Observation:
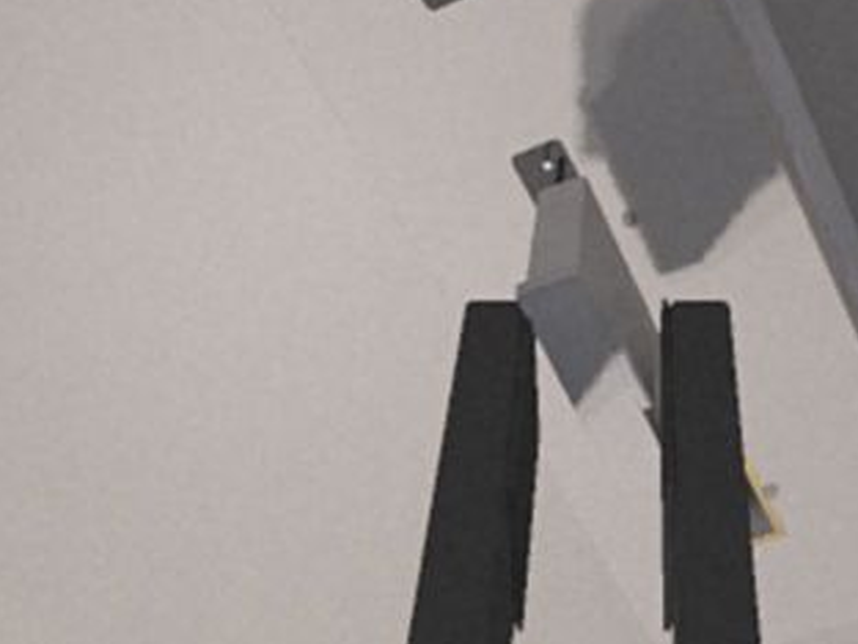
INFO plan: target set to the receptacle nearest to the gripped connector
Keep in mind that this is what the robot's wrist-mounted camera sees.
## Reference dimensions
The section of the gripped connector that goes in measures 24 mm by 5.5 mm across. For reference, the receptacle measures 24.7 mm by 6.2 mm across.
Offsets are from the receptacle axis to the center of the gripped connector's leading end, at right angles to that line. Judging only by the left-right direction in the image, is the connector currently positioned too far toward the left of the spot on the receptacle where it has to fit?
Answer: No
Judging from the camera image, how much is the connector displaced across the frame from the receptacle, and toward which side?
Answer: 2.8 mm toward the right
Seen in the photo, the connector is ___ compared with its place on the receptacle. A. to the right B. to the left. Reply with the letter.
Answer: A
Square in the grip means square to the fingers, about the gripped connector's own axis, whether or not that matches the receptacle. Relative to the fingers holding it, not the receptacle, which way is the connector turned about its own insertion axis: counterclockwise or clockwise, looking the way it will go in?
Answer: Counterclockwise
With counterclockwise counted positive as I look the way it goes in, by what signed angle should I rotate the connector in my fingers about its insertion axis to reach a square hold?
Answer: -22°
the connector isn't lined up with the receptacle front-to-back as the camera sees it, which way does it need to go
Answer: back, away from the camera
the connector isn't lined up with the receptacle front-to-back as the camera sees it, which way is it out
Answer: forward, toward the camera
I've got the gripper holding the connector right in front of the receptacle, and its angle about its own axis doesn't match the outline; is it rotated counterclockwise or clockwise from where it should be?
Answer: It's rotated 2° clockwise from where it should be.
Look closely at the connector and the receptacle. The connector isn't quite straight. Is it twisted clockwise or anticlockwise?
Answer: clockwise
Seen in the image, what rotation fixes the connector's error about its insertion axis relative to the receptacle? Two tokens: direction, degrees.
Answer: anticlockwise 2
